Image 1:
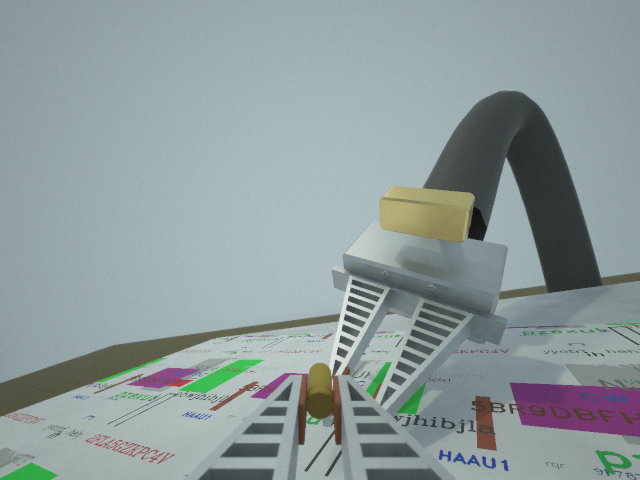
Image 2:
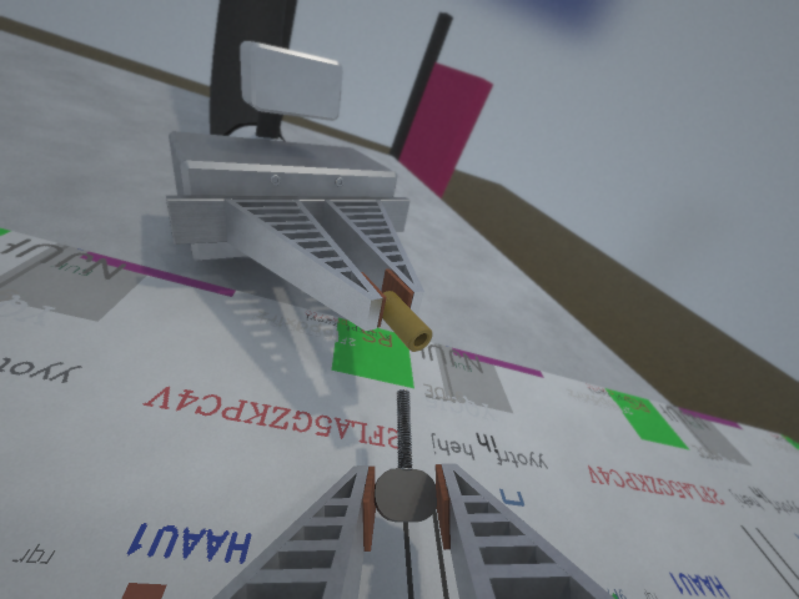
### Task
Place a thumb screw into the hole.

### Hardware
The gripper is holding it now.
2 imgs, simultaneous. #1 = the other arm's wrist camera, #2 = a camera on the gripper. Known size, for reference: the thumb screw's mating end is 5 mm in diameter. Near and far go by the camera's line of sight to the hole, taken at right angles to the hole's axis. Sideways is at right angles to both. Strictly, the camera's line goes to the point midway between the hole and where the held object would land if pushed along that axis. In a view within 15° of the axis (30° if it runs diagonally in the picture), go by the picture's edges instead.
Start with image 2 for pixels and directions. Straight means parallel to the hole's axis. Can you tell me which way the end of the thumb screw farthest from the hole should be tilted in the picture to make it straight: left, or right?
Right
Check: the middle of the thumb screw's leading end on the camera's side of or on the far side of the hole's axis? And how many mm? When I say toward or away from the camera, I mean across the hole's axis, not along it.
15.5 mm to the far side
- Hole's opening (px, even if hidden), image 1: [319, 373]
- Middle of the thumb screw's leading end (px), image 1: [326, 421]
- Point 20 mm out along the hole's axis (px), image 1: [319, 355]
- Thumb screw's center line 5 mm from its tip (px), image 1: [331, 418]
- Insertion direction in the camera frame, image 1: [0.00, 0.00, -1.00]
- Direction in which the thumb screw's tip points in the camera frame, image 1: [-0.45, -0.30, -0.84]
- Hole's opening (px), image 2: [421, 340]
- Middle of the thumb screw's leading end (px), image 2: [403, 391]
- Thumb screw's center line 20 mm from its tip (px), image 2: [404, 449]
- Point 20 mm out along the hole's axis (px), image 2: [459, 382]
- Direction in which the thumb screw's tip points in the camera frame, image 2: [-0.02, -0.77, 0.64]
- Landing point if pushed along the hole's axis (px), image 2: [401, 389]
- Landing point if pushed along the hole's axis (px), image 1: [326, 423]
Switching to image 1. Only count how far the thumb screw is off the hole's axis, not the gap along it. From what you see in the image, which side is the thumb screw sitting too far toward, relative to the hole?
The right
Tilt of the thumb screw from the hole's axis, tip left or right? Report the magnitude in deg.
26° left
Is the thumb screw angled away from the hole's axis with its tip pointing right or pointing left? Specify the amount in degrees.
26° left
